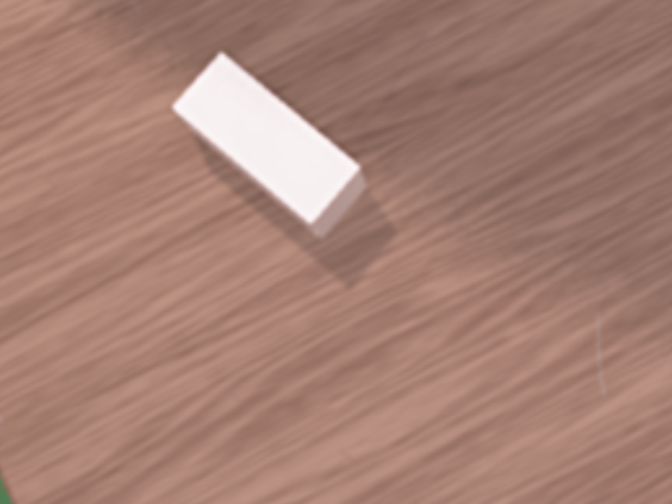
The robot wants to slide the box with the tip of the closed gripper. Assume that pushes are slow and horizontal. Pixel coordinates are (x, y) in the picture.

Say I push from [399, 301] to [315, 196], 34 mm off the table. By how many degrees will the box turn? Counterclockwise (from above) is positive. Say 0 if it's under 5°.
0
